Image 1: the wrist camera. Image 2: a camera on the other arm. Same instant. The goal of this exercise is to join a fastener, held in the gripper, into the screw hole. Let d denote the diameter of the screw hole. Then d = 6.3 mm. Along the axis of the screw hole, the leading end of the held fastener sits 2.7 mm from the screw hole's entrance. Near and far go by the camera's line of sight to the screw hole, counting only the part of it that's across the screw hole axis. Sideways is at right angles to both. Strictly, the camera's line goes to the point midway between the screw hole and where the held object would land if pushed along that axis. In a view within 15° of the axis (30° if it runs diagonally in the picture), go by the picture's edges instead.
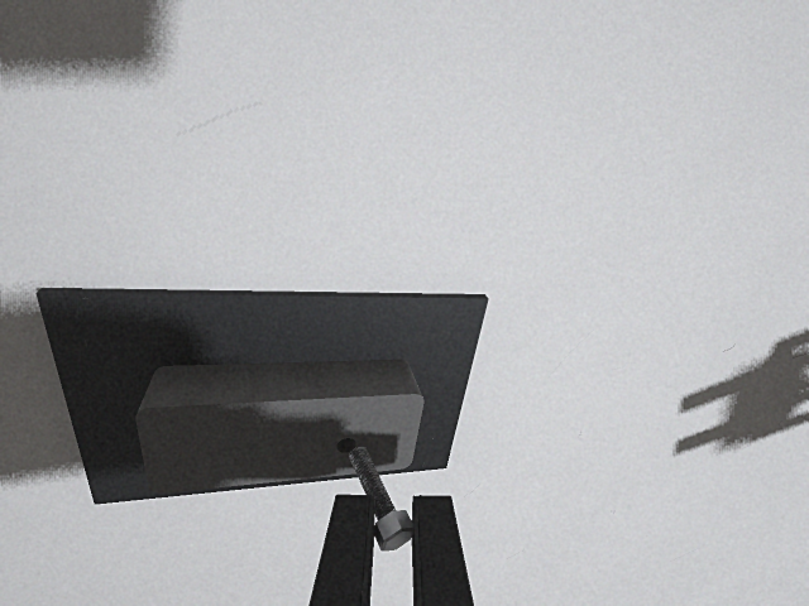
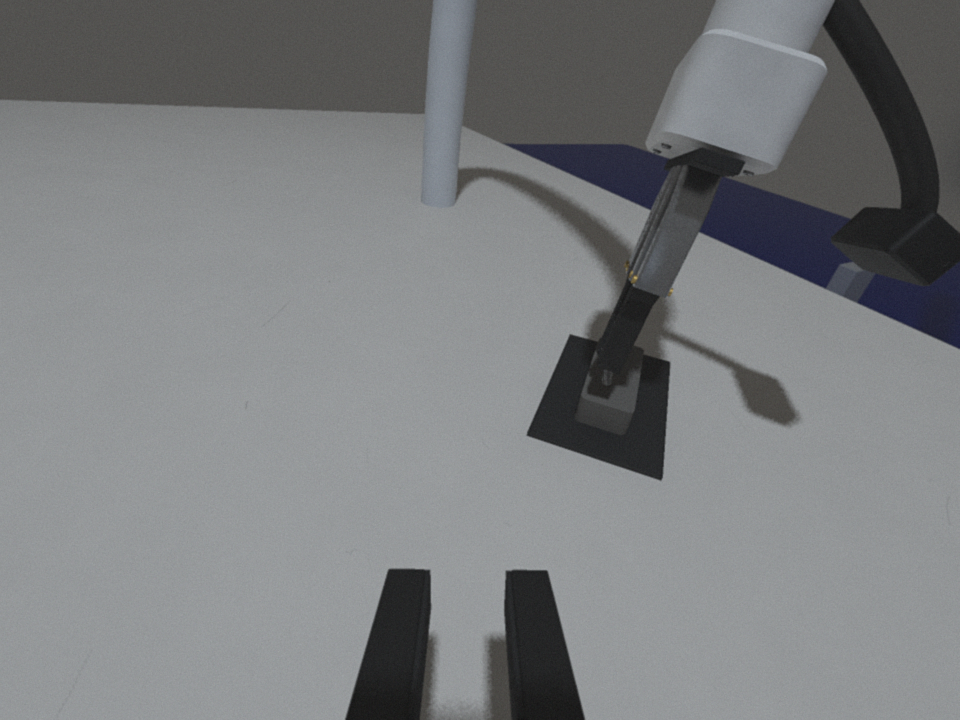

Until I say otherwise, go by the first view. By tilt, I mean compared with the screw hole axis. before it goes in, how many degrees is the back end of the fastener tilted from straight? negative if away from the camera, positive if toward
-10°

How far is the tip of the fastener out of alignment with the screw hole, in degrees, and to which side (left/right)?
13 degrees, left

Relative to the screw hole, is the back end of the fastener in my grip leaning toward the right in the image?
Yes

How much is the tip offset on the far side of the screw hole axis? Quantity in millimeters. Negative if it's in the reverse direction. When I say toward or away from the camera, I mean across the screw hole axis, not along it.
+1

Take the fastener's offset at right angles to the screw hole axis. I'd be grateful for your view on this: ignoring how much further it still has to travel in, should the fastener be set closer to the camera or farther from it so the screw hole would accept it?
closer

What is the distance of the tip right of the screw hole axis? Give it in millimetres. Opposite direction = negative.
+3

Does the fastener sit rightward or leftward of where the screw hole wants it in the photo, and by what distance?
Rightward, 3 mm
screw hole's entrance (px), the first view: (346, 445)
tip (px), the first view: (357, 452)
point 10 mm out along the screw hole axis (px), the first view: (350, 470)
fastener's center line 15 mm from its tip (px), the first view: (376, 493)
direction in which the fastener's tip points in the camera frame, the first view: [-0.45, -0.56, 0.69]
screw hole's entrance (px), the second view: (606, 383)
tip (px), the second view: (606, 382)
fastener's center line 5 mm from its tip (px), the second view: (607, 377)
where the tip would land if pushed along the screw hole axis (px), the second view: (605, 385)
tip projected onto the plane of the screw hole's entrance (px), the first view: (356, 445)

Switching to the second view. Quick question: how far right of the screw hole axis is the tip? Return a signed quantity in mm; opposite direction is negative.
0
